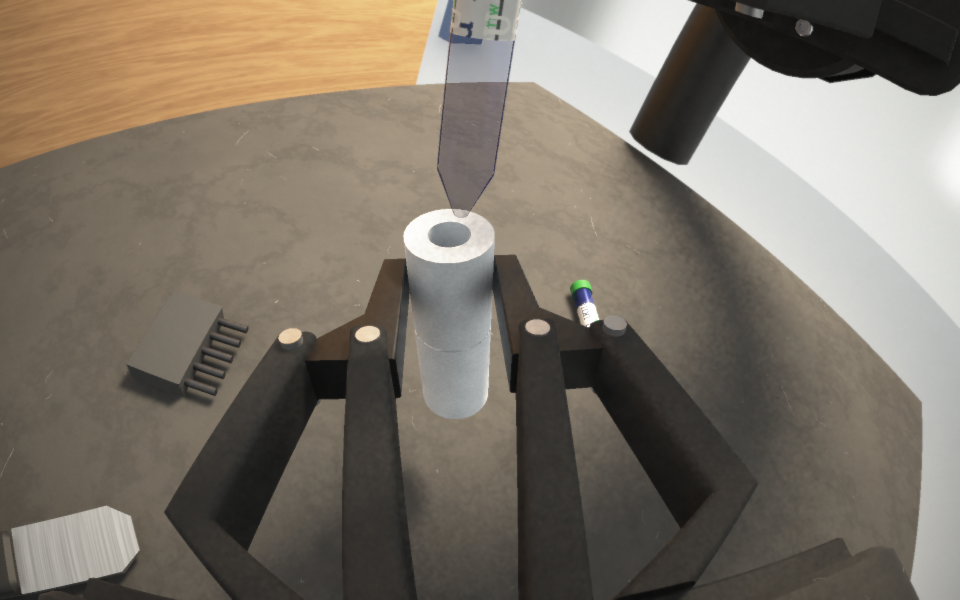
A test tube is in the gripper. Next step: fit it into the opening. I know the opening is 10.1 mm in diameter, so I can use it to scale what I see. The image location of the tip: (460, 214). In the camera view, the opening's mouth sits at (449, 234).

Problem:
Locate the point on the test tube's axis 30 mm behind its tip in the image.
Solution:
(481, 42)
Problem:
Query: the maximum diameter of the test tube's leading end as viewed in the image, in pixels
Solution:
14 px
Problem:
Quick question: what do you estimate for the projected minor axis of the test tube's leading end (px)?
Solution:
7 px
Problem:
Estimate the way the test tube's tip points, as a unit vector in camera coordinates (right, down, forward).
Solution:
[-0.13, 0.78, 0.62]
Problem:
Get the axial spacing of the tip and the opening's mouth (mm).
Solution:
18.4 mm
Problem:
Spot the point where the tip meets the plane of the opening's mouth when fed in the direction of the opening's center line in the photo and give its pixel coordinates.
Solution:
(461, 291)
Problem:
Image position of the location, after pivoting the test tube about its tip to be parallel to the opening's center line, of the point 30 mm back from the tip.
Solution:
(459, 44)
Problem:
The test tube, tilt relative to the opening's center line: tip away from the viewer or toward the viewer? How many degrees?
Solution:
toward, 4.3°
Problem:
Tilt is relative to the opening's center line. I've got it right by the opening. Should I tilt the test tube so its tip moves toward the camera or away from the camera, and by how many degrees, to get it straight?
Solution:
Tip away from the camera, 4.3°
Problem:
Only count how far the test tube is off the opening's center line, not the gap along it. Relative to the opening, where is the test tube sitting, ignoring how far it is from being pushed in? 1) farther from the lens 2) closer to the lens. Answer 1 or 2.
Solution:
2
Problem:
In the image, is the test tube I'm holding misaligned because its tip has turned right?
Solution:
No
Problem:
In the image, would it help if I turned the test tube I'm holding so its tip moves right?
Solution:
Yes
